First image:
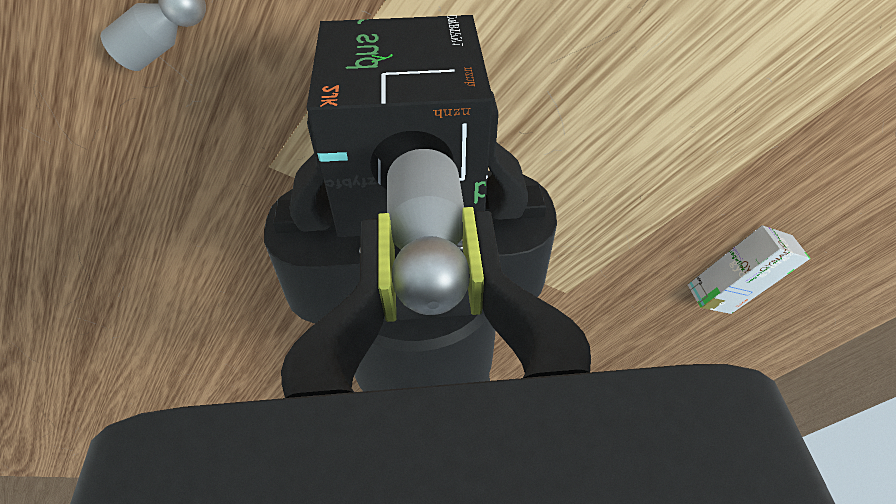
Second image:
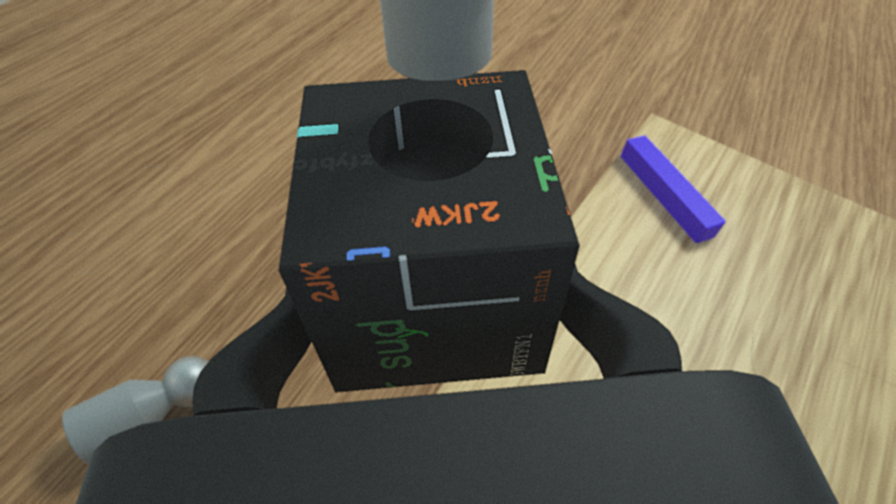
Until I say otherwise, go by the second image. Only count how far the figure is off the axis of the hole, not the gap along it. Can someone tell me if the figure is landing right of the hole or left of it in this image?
It's landing right of it.

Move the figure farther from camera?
No

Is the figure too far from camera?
Yes

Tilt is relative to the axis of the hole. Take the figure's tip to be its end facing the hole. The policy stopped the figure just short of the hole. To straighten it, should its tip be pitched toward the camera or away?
Its tip should be pitched away from the camera.

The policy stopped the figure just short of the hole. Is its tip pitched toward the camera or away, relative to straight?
Its tip is pitched toward the camera.
